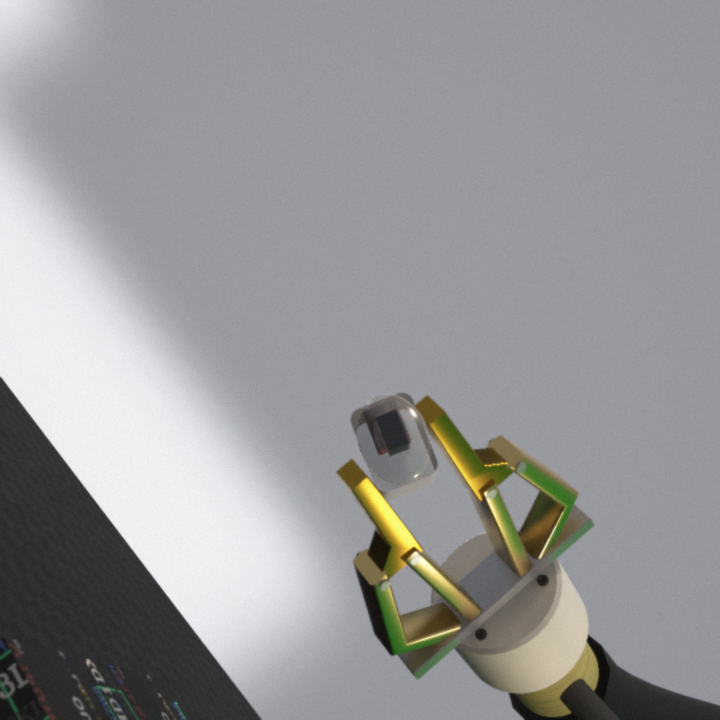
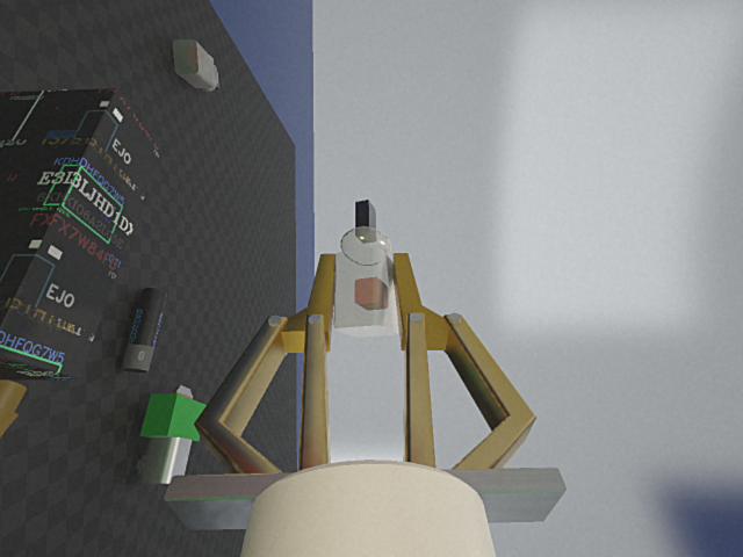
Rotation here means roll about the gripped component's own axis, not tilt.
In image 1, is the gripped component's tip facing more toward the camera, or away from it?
toward

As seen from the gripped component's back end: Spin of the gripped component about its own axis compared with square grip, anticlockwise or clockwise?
anticlockwise

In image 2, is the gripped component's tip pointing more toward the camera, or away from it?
away

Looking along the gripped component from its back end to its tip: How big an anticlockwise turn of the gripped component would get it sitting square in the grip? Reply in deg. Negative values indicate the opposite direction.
-19

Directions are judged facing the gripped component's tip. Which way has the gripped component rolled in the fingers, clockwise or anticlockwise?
clockwise
